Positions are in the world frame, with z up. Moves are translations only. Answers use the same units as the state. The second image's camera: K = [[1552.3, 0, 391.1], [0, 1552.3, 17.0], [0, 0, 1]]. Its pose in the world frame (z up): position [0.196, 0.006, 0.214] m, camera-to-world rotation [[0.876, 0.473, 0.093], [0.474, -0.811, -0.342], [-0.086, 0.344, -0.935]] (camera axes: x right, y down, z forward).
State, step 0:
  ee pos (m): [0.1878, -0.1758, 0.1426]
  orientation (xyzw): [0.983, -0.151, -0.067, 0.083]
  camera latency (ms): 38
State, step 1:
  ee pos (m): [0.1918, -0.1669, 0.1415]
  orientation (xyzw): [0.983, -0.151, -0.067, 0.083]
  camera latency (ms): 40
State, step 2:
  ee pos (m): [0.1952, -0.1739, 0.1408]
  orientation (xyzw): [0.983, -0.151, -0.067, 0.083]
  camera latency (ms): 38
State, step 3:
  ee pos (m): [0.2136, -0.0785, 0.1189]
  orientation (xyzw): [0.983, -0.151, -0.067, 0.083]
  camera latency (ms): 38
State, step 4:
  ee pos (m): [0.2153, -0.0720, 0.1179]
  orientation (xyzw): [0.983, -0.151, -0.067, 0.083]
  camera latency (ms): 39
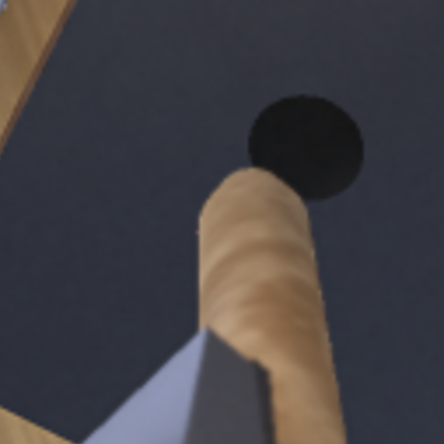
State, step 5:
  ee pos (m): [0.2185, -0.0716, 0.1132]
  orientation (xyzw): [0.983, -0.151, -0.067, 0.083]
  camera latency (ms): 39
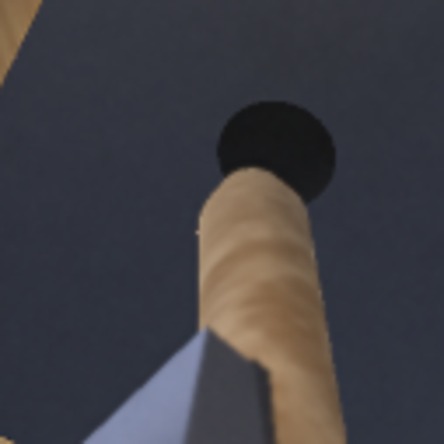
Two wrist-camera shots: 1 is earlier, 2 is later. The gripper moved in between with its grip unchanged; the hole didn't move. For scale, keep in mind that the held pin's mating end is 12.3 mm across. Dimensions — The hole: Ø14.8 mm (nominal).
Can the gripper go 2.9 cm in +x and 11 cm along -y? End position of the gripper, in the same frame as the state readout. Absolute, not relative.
[0.2475, -0.1816, 0.1132]
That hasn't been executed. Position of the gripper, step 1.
[0.1918, -0.1669, 0.1415]
